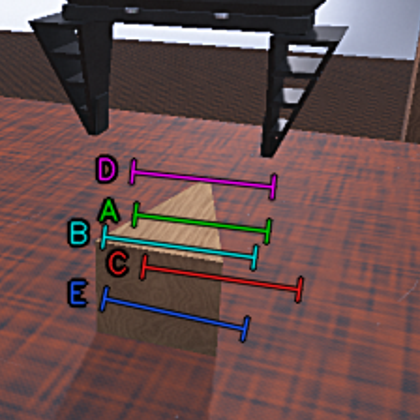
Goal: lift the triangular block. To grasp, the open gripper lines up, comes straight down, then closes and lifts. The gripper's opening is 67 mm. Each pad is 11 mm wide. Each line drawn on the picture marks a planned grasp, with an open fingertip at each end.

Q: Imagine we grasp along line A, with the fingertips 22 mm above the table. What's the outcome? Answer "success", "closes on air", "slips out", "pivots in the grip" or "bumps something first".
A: success
